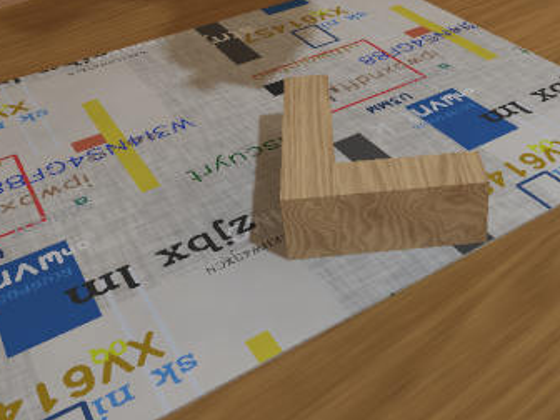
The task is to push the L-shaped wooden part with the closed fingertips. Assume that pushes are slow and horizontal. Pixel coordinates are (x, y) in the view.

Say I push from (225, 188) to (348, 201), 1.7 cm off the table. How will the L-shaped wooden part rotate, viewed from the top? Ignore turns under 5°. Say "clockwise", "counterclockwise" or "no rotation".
counterclockwise
